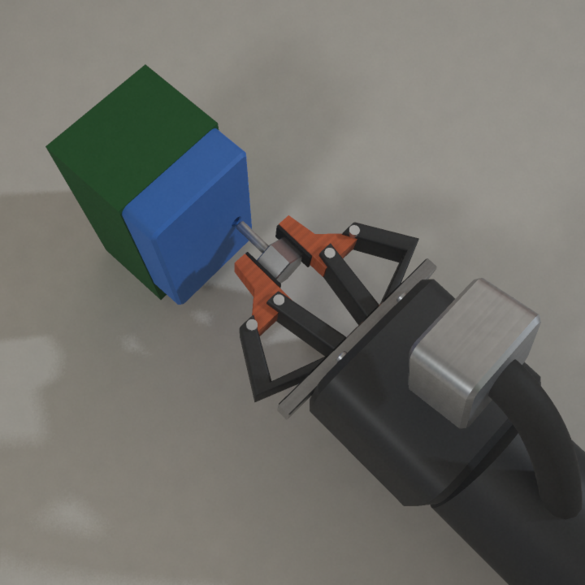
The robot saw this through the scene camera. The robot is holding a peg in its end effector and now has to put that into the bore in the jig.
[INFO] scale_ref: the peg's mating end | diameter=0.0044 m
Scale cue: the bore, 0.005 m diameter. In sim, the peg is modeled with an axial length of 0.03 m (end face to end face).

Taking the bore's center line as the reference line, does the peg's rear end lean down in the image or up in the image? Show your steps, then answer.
Tip at (239, 224)
30 mm back along its center line: (288, 271)
If it were straight, that would be at (290, 267)
The difference has a component of 4.3 px down in the image
At about 2.36 px/mm, that's 4.3 / 2.36 = 1.8 mm
Its rear end leans asin(1.8 / 30) = 3° that way, so its tip points up in the image
Answer: down
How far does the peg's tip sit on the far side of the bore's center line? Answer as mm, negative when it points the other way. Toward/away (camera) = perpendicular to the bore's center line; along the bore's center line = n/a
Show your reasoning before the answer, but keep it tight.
Tip at (239, 224), bore at (236, 221)
Gap along the axis ≈ 1.4 mm
Pushed straight in, it lands at (237, 222)
Its miss has a component of 0.9 px farther from the camera
Scale that way ≈ 0.79 px/mm
Offset = 0.9 / 0.79 = 1.1 mm
Answer: +1.1
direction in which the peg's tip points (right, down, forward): [-0.71, -0.68, 0.18]
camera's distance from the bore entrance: 29.6 cm
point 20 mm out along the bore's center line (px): (270, 250)
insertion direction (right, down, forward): [-0.74, -0.64, 0.22]
